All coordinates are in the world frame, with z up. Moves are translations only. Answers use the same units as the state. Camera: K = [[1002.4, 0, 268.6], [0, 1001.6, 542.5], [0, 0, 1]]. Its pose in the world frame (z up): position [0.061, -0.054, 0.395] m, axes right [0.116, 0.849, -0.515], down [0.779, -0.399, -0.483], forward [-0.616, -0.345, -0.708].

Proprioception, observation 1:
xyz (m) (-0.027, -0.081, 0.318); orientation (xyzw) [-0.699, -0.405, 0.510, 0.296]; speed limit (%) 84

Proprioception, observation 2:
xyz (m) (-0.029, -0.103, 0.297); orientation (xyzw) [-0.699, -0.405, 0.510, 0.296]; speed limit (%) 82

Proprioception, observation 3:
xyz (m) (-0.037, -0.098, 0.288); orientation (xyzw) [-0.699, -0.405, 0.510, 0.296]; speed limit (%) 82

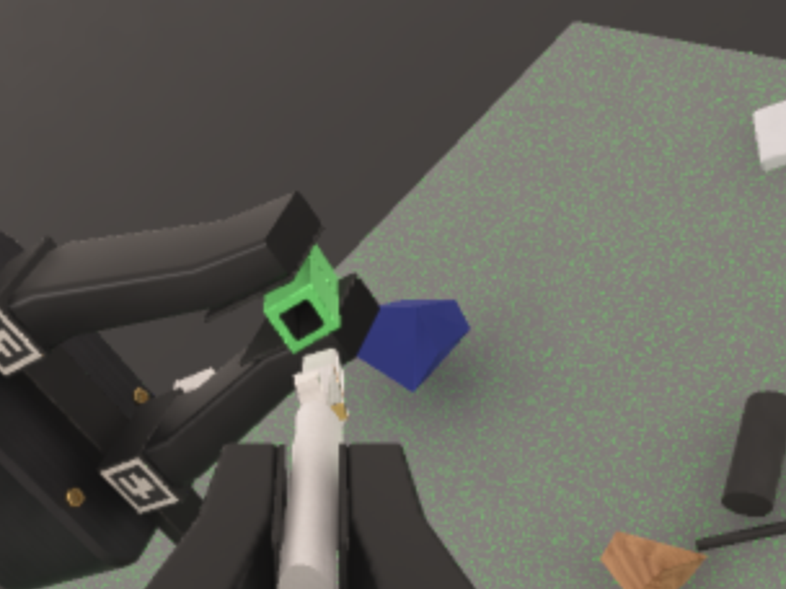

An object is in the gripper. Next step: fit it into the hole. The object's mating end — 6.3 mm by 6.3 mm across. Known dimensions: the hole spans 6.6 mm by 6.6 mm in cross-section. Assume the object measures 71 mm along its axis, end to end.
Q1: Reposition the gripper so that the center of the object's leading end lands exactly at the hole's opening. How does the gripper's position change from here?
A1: (-0.008, 0.000, 0.006)

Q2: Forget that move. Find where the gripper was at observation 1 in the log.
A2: (-0.027, -0.081, 0.318)
